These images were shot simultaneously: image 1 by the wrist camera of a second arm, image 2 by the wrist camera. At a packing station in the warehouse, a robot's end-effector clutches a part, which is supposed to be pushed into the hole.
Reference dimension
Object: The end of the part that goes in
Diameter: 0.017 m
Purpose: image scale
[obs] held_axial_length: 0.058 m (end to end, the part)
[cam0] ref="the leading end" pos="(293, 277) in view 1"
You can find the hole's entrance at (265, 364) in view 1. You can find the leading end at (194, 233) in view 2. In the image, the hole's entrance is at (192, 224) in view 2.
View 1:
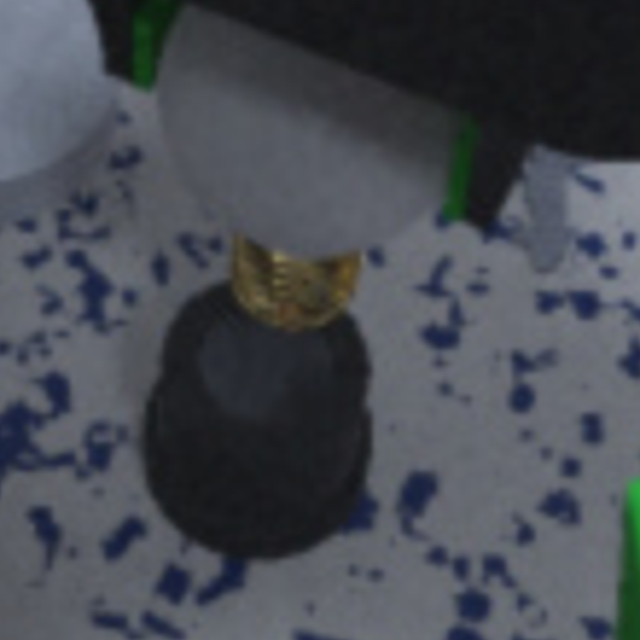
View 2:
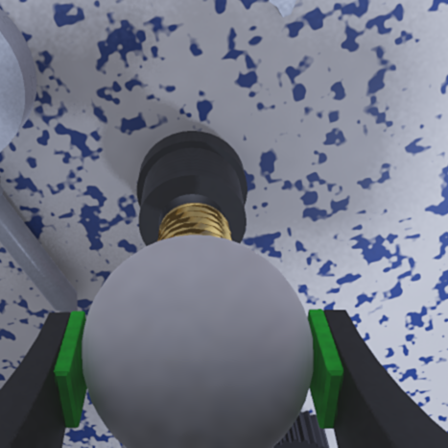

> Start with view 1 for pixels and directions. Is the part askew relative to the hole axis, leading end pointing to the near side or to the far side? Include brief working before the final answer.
Leading end at (293, 277)
30 mm back along its center line: (312, 140)
If it were straight, that would be at (309, 145)
The difference has a component of 5.6 px to the far side
At about 6.82 px/mm, that's 5.6 / 6.82 = 0.8 mm
Its rear end leans asin(0.8 / 30) = 2° that way, so its leading end points to the near side
=> near side

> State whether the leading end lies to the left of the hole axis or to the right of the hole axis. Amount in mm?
2.3 mm right

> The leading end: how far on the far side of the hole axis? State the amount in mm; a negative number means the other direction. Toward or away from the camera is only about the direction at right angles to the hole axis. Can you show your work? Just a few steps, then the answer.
View 1: leading end at (293, 277), hole at (265, 364)
View 2: leading end at (194, 233), hole at (192, 224)
Let g be the gap along the axis, d the offset away from view 1's camera, and s the offset to the right in view 1
s ≈ 2.3 mm
In view 1 it looks 11.6 mm out along the axis: 0.5 g + 0.87 d - 0.01 s = 11.6
In view 2 it looks 2.1 mm out along the axis: 0.5 g - 0.82 d - 0.29 s = 2.1
Solving: g = 14.1 mm, d = 5.2 mm
=> 5.2
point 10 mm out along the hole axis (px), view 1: (269, 326)
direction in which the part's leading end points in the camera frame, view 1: [-0.02, 0.62, 0.78]
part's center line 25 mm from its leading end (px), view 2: (195, 298)
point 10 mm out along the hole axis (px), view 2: (192, 244)
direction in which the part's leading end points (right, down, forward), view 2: [0.04, -0.46, 0.89]
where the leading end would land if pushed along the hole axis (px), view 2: (193, 204)
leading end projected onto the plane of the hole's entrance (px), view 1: (286, 333)

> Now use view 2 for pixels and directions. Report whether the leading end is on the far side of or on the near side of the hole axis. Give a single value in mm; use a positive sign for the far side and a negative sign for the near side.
-5.7

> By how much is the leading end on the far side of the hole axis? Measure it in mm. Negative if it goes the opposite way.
-5.7

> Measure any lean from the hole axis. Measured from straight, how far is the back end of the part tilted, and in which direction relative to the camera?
2°, toward the camera

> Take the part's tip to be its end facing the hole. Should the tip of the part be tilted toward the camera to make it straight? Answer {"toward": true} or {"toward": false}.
{"toward": true}
